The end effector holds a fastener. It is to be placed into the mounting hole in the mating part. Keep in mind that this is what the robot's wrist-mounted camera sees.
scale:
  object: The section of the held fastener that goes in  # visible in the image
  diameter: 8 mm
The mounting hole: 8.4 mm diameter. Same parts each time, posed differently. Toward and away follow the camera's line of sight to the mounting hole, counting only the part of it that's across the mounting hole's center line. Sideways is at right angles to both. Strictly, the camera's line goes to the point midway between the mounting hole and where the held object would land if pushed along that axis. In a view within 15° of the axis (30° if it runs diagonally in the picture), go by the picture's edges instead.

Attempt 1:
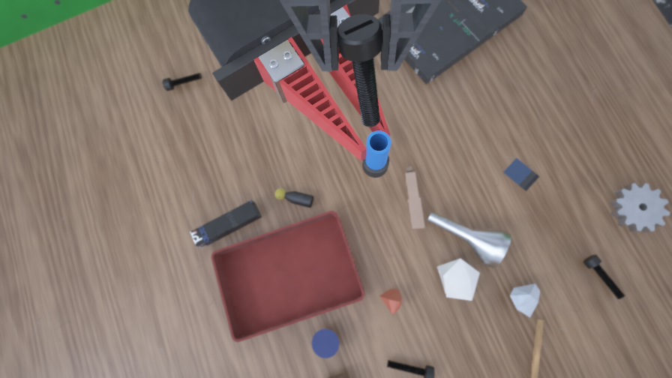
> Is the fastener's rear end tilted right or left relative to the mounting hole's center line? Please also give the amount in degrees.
left, 9°
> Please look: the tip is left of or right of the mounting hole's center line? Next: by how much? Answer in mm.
left, 4.6 mm
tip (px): [370, 120]
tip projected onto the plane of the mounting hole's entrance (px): [369, 132]

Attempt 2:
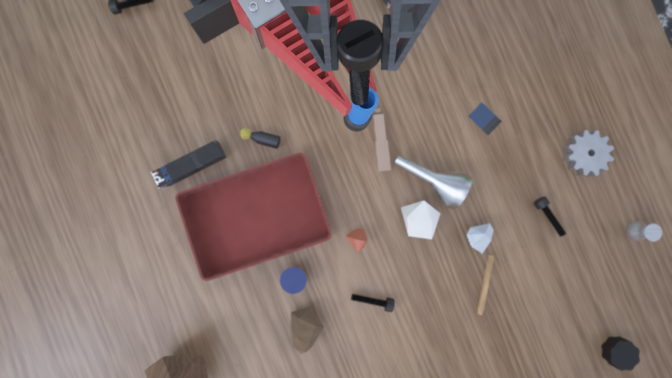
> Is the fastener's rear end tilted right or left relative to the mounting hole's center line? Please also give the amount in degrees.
left, 9°
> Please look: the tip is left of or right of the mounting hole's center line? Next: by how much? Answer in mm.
left, 3.1 mm
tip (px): [359, 97]
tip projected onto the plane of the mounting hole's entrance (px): [358, 99]

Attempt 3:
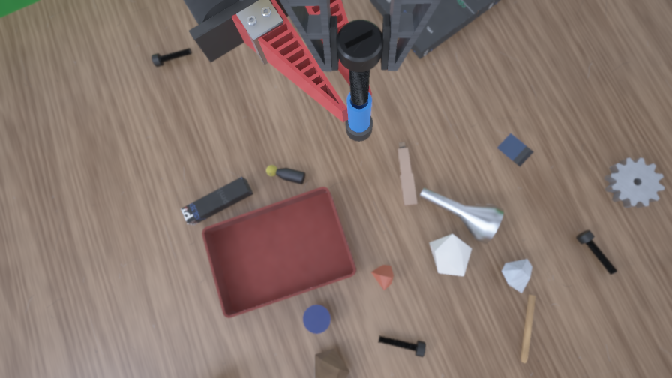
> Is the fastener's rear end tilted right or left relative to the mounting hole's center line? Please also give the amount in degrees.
0°
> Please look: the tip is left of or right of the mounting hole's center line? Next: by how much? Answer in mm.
0.0 mm
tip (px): [359, 97]
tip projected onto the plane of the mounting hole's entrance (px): [359, 100]

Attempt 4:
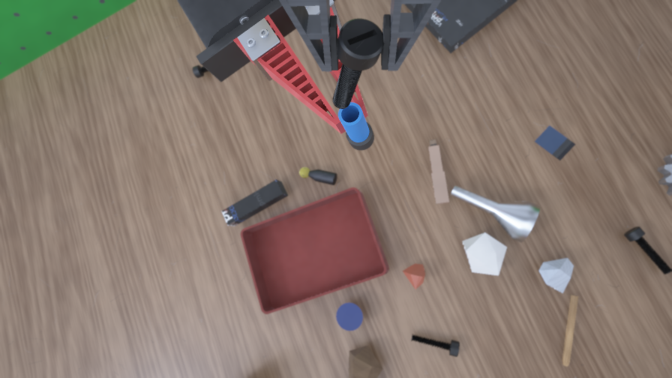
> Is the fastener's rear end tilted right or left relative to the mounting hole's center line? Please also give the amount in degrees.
right, 19°
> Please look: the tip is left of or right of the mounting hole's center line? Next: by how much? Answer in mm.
left, 1.1 mm
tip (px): [341, 101]
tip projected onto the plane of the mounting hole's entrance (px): [345, 109]

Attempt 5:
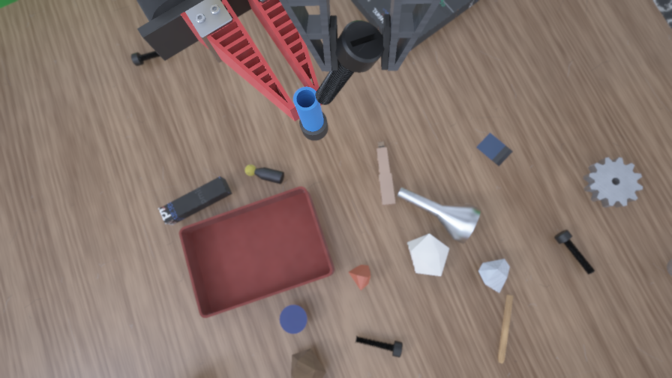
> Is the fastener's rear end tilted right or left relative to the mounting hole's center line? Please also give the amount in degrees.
right, 21°
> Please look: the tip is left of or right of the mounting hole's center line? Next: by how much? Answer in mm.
right, 7.8 mm
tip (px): [323, 96]
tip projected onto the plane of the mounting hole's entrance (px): [324, 98]

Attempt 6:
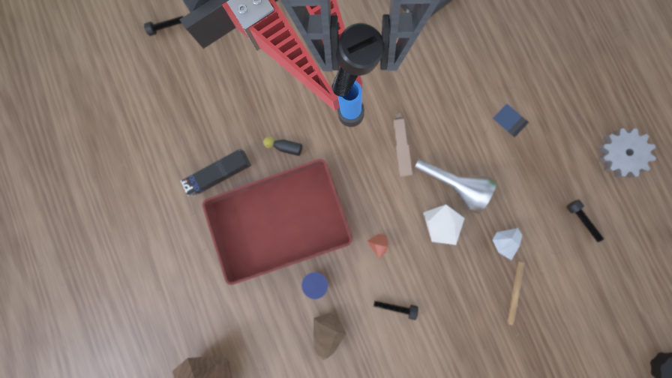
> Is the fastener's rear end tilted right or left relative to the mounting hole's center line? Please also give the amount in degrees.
right, 11°
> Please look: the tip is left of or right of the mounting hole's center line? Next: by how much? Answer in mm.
left, 3.9 mm
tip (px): [340, 88]
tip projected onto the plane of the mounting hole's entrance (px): [341, 93]

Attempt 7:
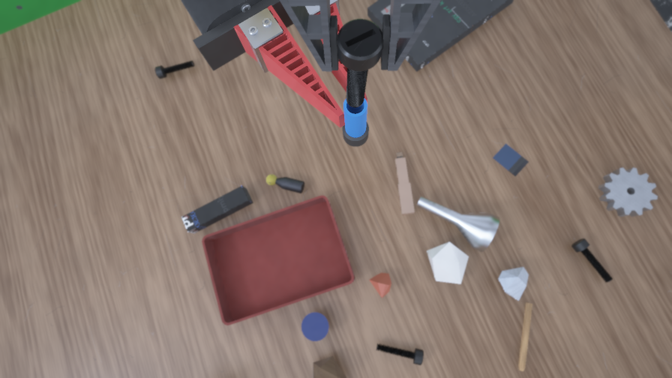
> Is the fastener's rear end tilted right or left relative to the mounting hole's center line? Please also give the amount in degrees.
right, 3°
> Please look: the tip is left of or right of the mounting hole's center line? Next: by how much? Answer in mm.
left, 0.1 mm
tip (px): [355, 99]
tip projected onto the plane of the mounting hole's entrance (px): [355, 109]

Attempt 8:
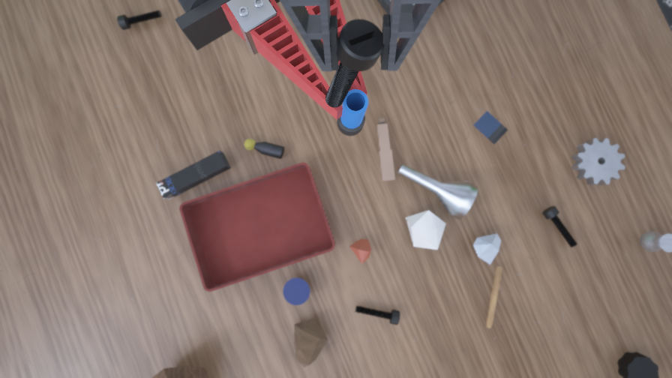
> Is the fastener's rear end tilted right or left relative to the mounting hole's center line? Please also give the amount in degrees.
right, 9°
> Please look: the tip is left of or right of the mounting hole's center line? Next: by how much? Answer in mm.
left, 9.5 mm
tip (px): [334, 99]
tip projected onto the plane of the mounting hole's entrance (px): [333, 101]
